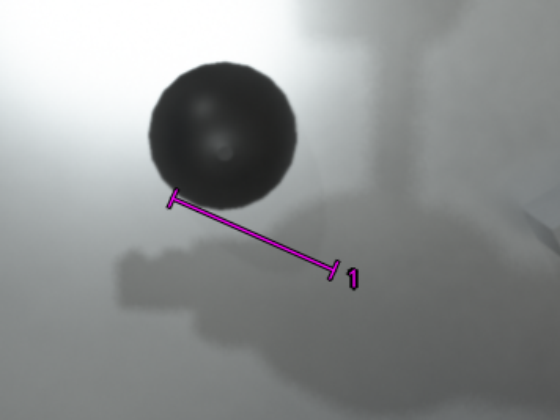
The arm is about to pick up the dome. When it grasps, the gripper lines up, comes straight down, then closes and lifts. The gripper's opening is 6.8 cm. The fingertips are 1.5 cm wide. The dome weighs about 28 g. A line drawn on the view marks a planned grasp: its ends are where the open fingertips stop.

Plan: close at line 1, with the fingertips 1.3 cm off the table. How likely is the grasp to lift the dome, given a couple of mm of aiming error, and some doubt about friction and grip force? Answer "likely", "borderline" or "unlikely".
unlikely
